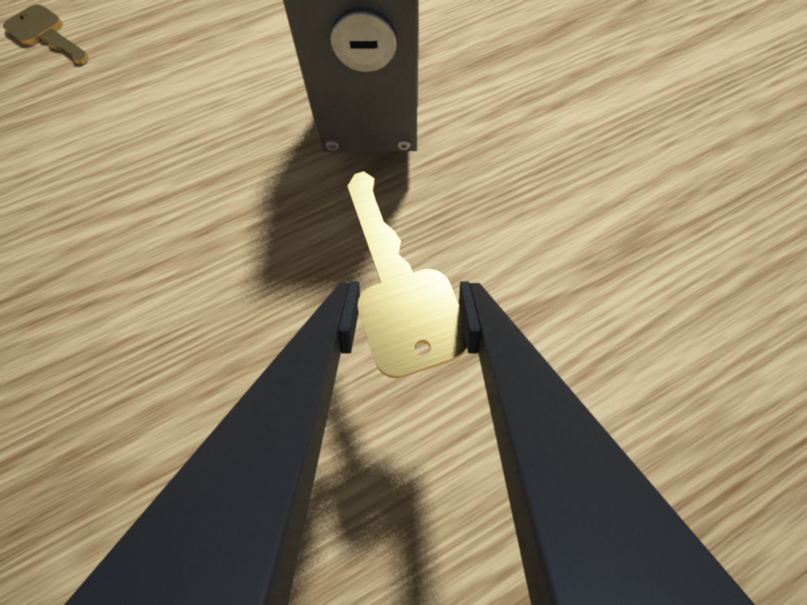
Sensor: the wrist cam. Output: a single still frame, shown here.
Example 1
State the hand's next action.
Swing the gripped key's tail end 19 deg to the left, pivoting on its tip. Shift the gripped key 1.0 mm to the left and 1.1 mm toward the viewer. Then push it straight in.
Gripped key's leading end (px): (359, 175)
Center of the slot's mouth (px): (363, 44)
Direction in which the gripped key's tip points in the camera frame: [-0.32, -0.89, 0.31]
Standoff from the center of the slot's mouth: 51.5 mm
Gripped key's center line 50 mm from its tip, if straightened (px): (350, 344)
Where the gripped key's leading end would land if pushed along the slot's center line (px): (366, 48)
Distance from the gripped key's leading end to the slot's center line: 1.5 mm
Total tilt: 19 deg
